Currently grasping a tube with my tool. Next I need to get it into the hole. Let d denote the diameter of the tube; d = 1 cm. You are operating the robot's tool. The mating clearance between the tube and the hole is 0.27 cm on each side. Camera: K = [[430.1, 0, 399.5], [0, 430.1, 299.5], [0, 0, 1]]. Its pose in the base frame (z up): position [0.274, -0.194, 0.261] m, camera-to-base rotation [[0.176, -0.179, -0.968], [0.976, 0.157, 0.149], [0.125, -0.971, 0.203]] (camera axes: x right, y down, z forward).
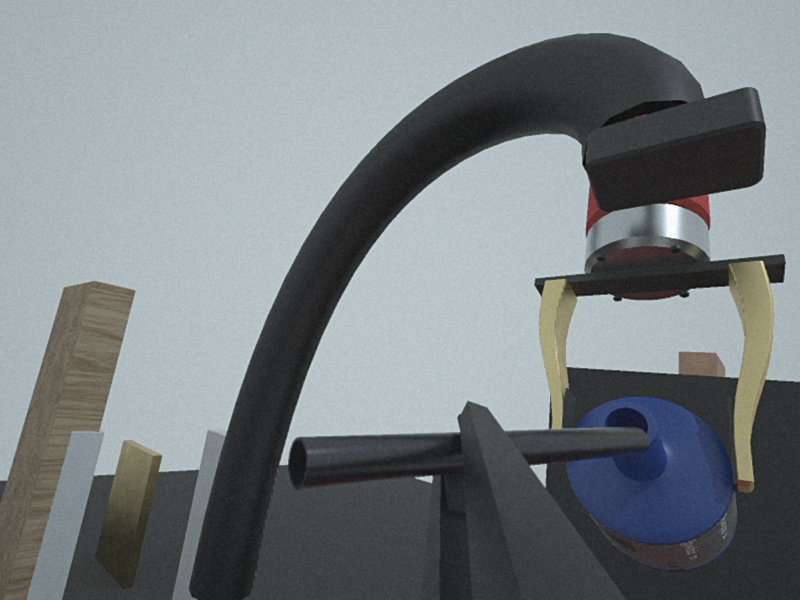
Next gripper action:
Tilt the tube's rear end 27° to the right and 20° further from the camera, pivoting on its tip. Move the tube 8.0 mm further from the camera. Then slide it straight in.
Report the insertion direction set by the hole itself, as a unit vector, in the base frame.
[-0.60, 0.68, -0.42]
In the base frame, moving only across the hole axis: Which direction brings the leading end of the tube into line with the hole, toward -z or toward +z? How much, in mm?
+z, 6.2 mm
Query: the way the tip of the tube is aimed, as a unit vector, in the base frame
[-0.43, 0.90, 0.07]
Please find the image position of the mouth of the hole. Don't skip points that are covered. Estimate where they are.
(625, 425)
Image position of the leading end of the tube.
(635, 440)
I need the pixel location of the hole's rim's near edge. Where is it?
(633, 443)
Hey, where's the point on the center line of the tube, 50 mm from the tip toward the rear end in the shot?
(554, 445)
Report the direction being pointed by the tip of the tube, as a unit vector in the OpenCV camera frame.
[0.81, 0.15, 0.56]
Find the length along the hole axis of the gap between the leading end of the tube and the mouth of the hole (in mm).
2.9 mm
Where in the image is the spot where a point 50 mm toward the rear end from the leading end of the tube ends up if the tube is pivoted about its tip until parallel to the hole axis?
(607, 371)
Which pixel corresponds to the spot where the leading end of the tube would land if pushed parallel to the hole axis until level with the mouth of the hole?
(636, 443)
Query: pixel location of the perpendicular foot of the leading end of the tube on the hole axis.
(624, 422)
